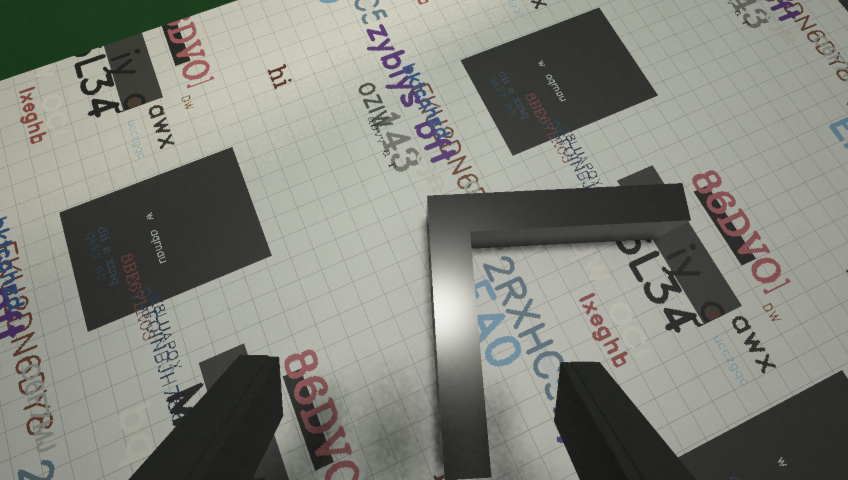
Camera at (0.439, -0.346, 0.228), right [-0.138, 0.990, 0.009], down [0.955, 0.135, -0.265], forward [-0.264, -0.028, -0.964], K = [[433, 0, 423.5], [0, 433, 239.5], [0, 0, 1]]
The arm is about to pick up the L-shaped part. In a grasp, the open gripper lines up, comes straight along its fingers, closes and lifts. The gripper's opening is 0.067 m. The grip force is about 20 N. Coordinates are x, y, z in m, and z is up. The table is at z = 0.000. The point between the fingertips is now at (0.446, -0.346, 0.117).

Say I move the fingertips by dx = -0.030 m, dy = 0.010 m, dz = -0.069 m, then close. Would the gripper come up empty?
Yes.

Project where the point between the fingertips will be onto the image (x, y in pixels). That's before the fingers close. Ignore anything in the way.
(454, 304)

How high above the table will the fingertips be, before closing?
0.048 m
